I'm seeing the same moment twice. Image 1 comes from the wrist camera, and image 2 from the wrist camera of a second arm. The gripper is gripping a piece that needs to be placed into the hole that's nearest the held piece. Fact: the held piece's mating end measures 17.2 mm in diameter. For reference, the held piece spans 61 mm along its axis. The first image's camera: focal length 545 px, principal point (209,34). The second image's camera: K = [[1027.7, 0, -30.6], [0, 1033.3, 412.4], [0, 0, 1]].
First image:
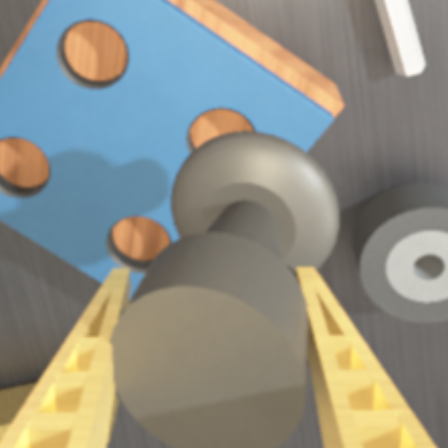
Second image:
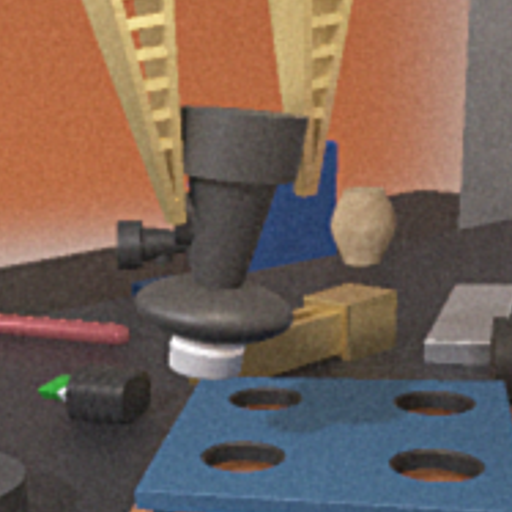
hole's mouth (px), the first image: (221,140)
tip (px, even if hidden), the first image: (261,179)
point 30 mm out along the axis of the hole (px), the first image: (216,197)
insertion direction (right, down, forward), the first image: [0.06, -0.27, 0.96]
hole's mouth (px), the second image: (242,455)
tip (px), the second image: (204,369)
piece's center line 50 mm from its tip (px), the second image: (235,160)
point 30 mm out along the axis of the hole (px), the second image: (240,343)
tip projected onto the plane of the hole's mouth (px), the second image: (207,467)
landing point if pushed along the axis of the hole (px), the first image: (259,133)
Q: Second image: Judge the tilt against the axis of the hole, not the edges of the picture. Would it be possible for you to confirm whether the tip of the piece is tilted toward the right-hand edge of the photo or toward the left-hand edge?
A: It is tilted toward the left-hand edge.
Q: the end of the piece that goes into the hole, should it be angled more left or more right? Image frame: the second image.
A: right
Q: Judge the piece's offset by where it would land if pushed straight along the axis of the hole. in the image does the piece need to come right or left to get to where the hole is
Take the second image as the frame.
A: right
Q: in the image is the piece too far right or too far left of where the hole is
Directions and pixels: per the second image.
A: too far left
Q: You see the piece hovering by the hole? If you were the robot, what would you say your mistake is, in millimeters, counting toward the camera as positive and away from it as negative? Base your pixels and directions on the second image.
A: +7.2 mm
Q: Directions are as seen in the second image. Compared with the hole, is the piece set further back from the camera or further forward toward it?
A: Further forward
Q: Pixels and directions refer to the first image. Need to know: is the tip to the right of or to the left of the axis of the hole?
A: right
